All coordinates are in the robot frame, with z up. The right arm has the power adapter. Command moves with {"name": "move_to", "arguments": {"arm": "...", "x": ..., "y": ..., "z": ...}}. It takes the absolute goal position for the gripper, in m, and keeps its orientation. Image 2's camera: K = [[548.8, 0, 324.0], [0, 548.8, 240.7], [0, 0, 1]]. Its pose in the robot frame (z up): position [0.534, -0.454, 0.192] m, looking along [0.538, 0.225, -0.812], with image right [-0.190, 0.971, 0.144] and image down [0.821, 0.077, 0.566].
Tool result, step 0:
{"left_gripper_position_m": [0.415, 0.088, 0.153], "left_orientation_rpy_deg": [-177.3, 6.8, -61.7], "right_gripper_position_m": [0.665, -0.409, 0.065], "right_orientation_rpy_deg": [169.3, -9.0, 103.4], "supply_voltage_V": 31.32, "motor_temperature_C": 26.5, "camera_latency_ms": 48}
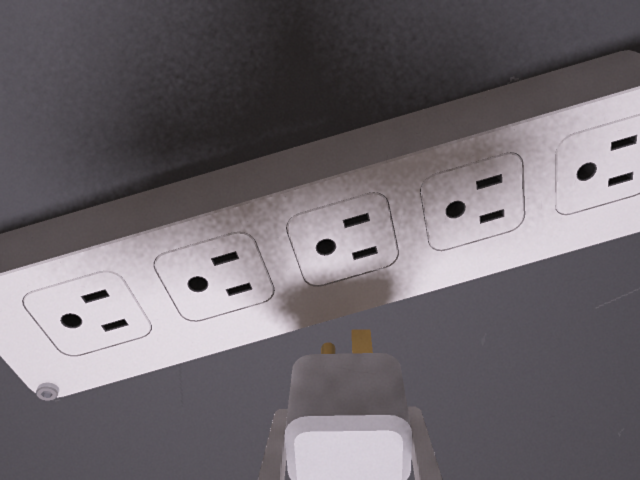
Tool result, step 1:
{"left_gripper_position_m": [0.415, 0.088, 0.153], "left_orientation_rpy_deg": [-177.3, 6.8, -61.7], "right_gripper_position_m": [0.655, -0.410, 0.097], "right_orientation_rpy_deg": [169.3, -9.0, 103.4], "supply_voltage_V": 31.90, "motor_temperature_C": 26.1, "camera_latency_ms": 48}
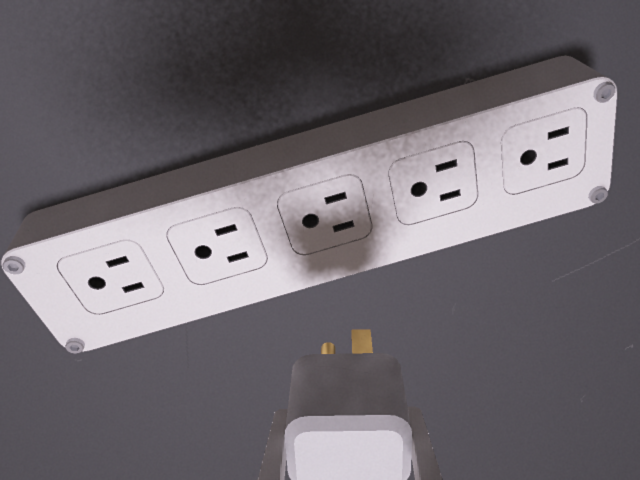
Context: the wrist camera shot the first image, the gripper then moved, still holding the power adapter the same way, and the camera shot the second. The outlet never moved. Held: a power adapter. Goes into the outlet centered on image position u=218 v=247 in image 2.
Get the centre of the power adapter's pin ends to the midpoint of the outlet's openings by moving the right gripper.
{"name": "move_to", "arguments": {"arm": "right", "x": 0.645, "y": -0.453, "z": 0.059}}

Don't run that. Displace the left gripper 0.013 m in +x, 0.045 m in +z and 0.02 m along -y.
{"name": "move_to", "arguments": {"arm": "left", "x": 0.428, "y": 0.068, "z": 0.198}}
